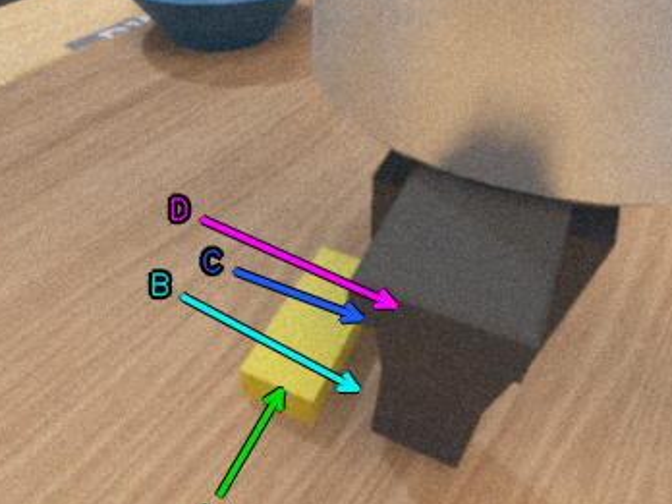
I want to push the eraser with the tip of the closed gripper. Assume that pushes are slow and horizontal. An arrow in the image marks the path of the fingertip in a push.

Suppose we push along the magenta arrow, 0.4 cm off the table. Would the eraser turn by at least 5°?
Yes
